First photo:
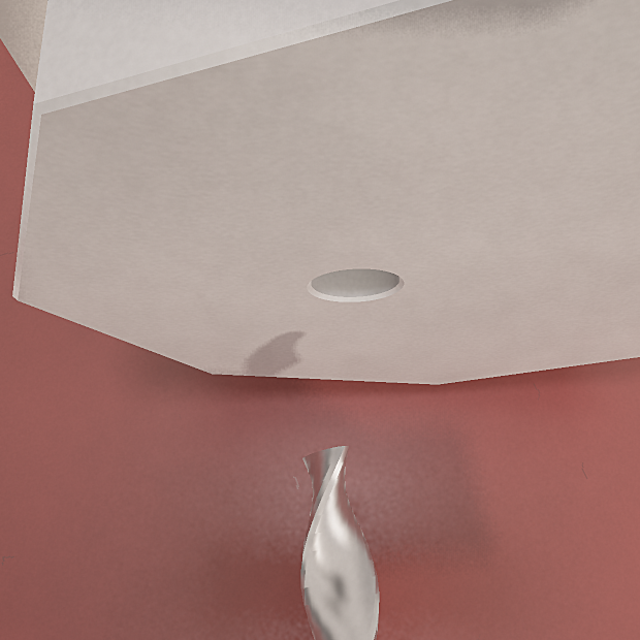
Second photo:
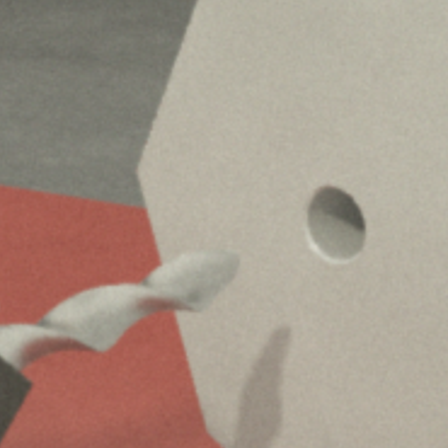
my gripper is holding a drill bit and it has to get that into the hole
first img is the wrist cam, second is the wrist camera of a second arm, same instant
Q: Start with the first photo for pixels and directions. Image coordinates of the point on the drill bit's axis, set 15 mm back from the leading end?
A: [338, 576]
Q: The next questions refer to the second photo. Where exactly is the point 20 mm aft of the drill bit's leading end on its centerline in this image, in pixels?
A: [144, 302]
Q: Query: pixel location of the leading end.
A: [223, 271]
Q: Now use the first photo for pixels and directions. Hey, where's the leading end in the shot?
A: [325, 453]
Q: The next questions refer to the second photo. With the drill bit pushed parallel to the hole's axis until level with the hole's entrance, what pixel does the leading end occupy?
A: [309, 244]
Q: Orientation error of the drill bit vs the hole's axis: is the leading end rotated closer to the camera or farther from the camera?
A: farther
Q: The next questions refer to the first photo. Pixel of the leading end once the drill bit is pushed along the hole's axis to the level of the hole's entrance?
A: [321, 298]
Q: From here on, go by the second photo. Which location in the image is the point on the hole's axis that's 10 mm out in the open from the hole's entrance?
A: [294, 237]
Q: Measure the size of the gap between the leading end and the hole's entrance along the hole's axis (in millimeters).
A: 21.3
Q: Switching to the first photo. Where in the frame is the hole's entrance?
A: [355, 286]
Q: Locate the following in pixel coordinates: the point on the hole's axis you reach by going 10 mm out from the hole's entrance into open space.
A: [358, 357]
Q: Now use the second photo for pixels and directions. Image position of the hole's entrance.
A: [333, 225]
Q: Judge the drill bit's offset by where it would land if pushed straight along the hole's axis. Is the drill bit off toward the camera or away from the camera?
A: away from the camera
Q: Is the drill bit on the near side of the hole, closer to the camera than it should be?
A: No
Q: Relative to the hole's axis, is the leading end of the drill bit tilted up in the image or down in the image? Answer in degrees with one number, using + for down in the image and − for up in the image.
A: -2
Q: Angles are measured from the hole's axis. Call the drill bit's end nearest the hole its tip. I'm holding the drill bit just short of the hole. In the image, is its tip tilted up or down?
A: Up
